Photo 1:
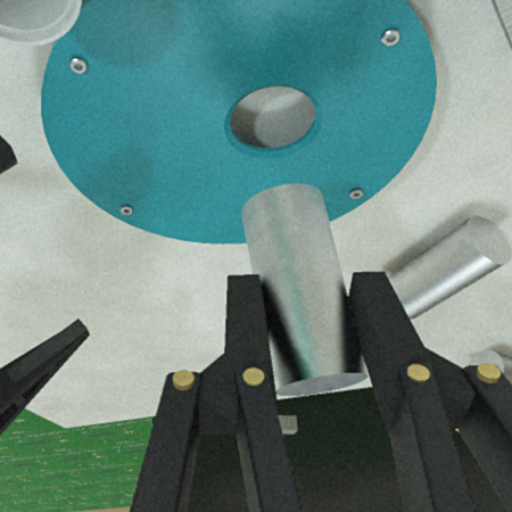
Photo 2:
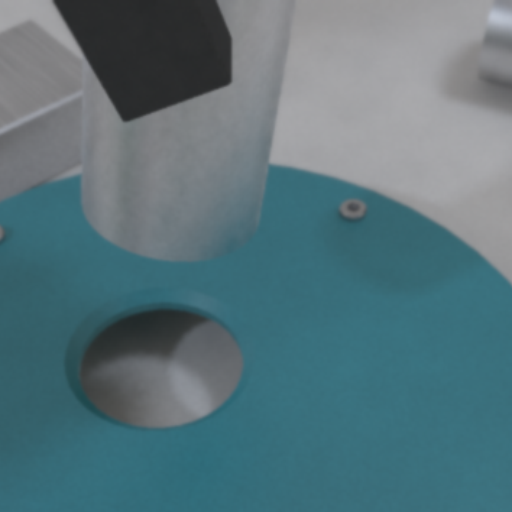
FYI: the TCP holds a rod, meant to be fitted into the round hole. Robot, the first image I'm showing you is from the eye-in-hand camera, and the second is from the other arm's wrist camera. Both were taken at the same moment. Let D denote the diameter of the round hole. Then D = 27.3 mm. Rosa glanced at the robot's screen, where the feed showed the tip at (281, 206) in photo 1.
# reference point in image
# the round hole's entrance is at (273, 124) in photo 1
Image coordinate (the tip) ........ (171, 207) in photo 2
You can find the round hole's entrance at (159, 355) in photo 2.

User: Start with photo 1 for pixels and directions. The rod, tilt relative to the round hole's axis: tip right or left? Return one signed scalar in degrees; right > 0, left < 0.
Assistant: -5
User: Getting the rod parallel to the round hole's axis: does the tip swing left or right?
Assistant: Right
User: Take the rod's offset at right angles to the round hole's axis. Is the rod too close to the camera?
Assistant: No.
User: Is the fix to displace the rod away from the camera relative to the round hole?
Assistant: No
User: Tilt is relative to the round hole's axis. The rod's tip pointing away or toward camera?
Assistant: toward
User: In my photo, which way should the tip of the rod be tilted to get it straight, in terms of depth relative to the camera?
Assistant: Away from the camera
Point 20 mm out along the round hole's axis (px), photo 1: (278, 172)
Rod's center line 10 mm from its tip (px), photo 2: (177, 139)
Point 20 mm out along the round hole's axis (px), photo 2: (148, 262)
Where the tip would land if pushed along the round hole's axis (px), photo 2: (185, 352)
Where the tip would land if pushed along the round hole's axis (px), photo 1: (273, 134)
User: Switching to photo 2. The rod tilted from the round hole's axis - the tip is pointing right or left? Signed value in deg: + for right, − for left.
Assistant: -9
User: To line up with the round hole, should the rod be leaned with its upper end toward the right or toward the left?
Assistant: Its upper end should be leaned toward the left.
